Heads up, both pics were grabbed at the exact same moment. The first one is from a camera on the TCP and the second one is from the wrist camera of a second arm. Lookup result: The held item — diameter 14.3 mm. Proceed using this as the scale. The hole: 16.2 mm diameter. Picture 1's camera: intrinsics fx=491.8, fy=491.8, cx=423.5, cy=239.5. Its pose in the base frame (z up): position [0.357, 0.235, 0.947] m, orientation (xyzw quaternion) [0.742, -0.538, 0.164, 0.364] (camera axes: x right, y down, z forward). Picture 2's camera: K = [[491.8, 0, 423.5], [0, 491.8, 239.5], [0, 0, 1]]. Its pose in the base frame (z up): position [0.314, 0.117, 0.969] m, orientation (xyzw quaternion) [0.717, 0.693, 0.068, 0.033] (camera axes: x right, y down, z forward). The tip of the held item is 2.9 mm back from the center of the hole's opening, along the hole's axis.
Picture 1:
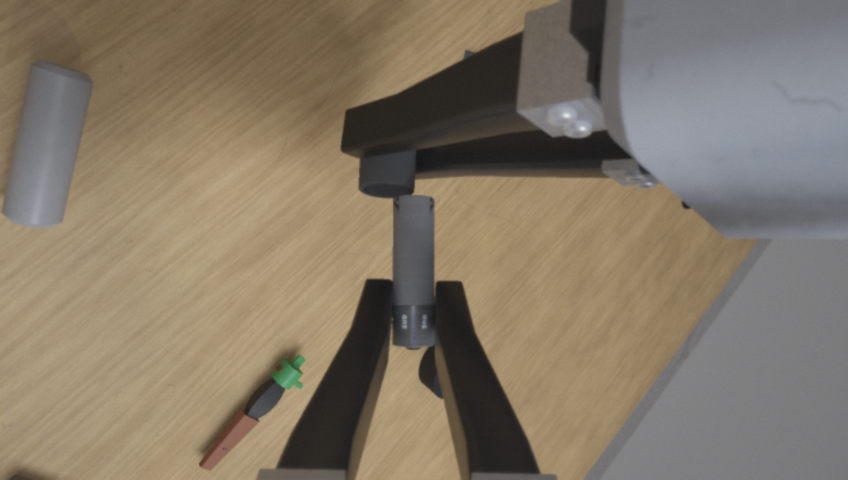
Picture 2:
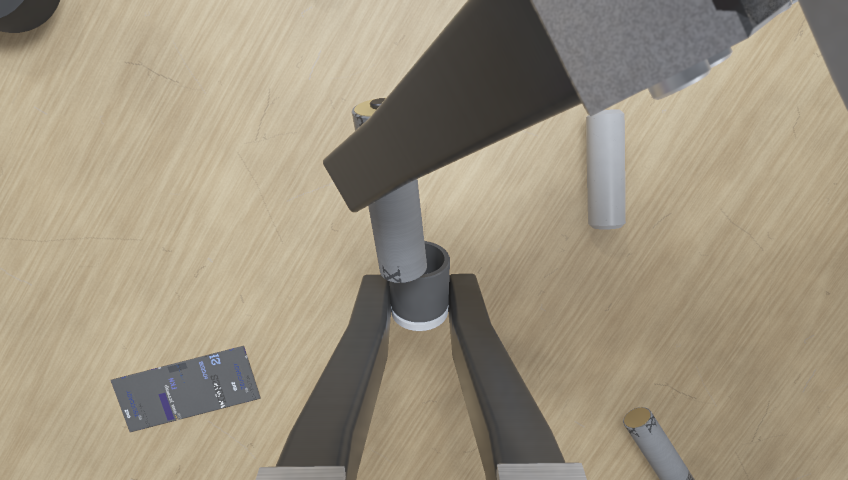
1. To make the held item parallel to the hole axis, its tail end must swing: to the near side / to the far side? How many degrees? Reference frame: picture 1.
5° to the near side
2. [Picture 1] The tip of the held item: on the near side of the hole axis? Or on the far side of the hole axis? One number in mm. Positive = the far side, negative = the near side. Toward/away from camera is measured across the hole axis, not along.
-2.5
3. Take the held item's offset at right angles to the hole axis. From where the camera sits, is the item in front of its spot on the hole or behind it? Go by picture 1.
in front
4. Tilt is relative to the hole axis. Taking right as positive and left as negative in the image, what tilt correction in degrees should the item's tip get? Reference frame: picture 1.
2°
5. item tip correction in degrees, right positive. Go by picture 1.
2
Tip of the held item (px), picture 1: [413, 198]
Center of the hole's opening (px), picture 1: [386, 191]
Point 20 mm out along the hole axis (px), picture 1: [384, 247]
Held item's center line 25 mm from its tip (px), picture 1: [413, 270]
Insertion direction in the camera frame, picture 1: [0.02, -0.98, 0.19]
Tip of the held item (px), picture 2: [403, 268]
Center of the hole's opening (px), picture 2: [419, 258]
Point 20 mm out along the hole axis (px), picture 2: [418, 205]
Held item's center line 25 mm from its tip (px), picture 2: [393, 195]
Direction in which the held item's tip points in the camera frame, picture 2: [0.09, 0.83, 0.56]
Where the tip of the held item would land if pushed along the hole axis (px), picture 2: [403, 276]
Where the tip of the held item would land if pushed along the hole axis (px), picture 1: [413, 190]
